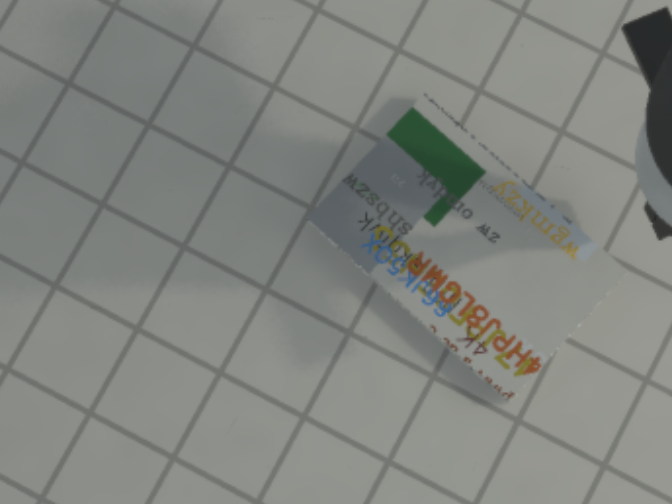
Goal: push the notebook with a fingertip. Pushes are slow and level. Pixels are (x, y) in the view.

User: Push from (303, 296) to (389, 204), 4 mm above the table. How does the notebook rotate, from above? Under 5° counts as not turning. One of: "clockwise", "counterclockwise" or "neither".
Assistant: clockwise
